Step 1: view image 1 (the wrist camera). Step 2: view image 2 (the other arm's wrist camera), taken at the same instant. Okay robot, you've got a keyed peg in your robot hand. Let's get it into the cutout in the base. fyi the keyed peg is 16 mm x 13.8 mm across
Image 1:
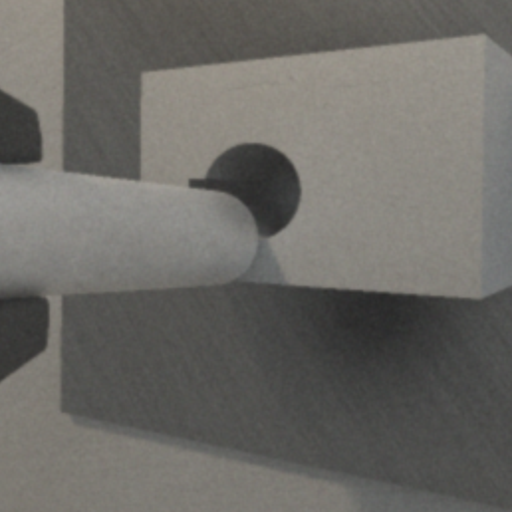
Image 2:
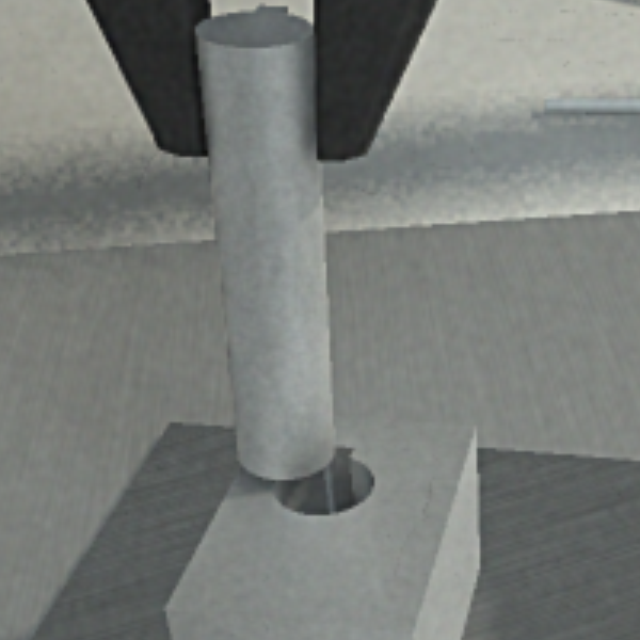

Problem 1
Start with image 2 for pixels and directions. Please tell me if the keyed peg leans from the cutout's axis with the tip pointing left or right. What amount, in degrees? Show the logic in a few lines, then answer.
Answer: Tip at (286, 451)
50 mm back along its center line: (261, 118)
If it were straight, that would be at (243, 118)
The difference has a component of 18.1 px right
At about 8.28 px/mm, that's 18.1 / 8.28 = 2.2 mm
Its rear end leans asin(2.2 / 50) = 3° that way, so its tip points left
Answer: 3° left
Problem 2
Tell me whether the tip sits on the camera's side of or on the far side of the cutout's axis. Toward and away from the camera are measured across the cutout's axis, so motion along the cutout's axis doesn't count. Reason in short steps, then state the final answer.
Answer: Image 2: tip at (286, 451), cutout at (323, 484)
Image 1: tip at (210, 238), cutout at (249, 191)
Let g be the gap along the axis, d the offset away from image 2's camera, and s the offset to the right in image 2
s ≈ -4.7 mm
In image 2 it looks 5.3 mm out along the axis: 0.81 g + 0.59 d + 0.01 s = 5.3
In image 1 it looks 5.1 mm out along the axis: 0.37 g + 0.86 d + 0.34 s = 5.1
Solving: g = 1.4 mm, d = 7.2 mm
Answer: far side
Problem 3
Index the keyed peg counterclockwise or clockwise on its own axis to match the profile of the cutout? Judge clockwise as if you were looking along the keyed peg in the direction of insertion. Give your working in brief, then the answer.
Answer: Across its tip, its midline runs from (240, 447) to (333, 455)
Matched to the cutout, that would run from (240, 446) to (332, 457)
So it's rolled about 3° counterclockwise
Answer: clockwise
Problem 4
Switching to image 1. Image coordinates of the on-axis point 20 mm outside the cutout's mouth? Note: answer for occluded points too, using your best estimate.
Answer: (187, 189)
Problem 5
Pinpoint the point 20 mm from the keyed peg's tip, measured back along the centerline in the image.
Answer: (142, 236)
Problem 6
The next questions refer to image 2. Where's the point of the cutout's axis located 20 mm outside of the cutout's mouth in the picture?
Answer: (310, 363)
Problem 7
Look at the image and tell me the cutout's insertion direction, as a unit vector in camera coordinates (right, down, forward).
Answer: [0.01, 0.81, 0.58]
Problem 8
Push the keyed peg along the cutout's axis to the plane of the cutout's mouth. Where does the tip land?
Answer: (287, 459)
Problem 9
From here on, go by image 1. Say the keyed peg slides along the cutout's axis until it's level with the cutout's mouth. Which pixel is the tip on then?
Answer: (214, 237)
